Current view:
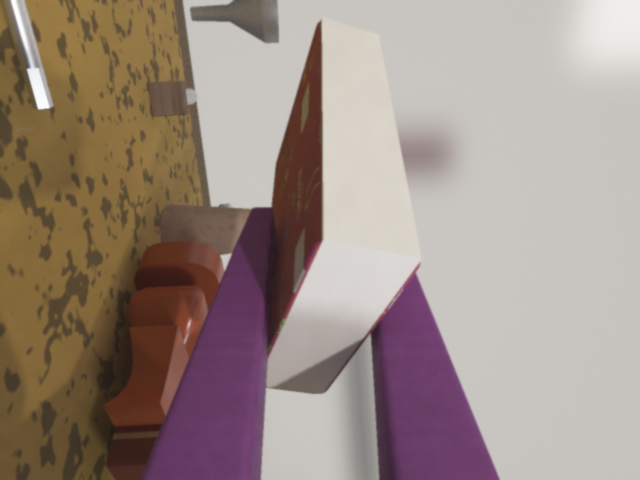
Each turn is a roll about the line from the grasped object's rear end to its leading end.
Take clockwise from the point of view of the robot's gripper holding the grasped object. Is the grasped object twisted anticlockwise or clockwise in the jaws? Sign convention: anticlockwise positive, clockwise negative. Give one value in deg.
-17
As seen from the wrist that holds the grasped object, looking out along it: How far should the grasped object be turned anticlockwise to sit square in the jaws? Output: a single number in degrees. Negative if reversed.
17
